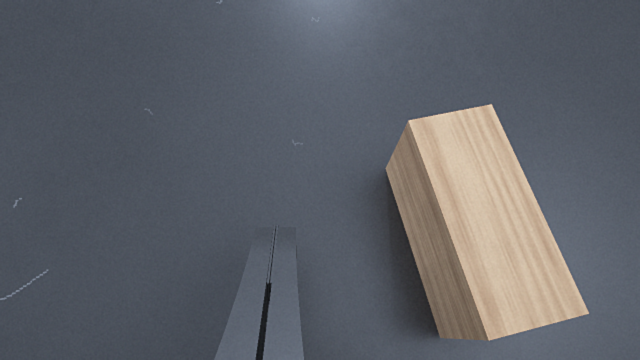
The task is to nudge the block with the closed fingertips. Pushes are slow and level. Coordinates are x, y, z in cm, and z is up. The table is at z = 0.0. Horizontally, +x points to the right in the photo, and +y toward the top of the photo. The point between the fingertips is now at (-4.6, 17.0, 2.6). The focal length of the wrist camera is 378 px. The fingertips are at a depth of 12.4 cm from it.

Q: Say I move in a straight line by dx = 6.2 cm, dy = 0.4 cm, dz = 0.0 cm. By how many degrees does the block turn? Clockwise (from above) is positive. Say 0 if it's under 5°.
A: 0

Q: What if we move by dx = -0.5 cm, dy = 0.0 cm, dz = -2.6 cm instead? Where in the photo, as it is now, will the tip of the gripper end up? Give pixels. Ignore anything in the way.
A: (269, 251)

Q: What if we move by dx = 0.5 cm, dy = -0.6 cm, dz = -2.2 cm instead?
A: (293, 264)
